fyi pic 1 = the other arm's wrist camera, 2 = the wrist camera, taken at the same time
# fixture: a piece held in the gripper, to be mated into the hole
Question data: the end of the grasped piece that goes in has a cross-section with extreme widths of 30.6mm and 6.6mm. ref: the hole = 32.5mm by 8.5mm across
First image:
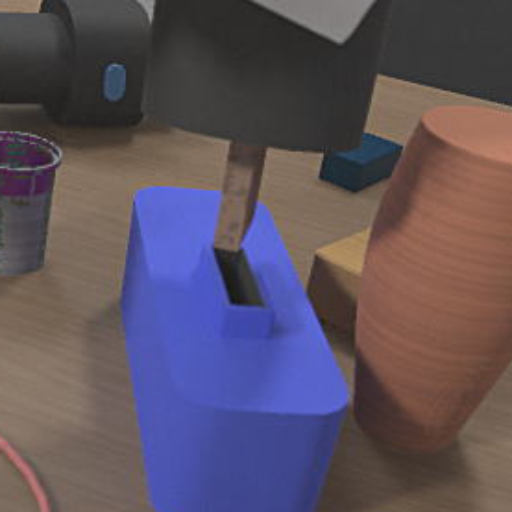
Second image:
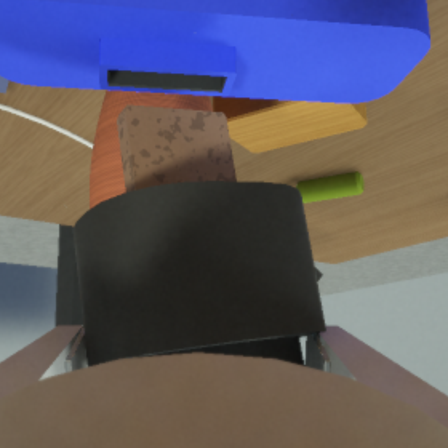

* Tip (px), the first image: (233, 233)
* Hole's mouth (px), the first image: (237, 274)
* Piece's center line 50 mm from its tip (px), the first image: (269, 31)
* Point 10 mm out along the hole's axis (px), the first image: (244, 241)
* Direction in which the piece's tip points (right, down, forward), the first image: [-0.13, 0.87, 0.47]
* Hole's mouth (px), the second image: (166, 81)
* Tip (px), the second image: (172, 113)
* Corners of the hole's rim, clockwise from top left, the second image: (109, 70), (225, 77), (220, 91), (109, 85)
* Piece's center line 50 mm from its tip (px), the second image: (198, 291)
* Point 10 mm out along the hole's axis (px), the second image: (166, 113)
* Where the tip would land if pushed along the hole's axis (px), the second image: (172, 76)
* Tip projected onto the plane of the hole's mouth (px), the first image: (226, 271)

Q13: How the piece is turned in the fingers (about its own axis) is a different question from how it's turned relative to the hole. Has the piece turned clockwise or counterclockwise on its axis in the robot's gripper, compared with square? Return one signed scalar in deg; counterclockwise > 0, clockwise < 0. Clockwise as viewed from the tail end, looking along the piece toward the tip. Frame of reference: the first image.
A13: -27

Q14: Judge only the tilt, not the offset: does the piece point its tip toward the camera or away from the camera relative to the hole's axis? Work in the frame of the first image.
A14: Toward

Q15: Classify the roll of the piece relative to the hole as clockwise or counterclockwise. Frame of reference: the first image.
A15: Clockwise

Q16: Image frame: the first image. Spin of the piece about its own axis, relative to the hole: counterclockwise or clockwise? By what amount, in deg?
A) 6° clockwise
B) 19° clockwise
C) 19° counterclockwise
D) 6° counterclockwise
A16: B

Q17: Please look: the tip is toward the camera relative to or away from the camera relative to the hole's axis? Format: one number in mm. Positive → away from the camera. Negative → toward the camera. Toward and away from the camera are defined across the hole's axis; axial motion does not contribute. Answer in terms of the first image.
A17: 0

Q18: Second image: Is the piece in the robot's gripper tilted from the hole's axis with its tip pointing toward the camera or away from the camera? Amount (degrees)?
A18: Toward, 1°

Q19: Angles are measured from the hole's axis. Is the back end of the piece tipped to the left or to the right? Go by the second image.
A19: right

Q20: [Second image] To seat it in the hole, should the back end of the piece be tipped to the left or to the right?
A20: left

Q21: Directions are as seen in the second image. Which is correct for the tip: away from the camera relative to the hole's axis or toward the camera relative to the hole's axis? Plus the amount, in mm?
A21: Toward, 3 mm
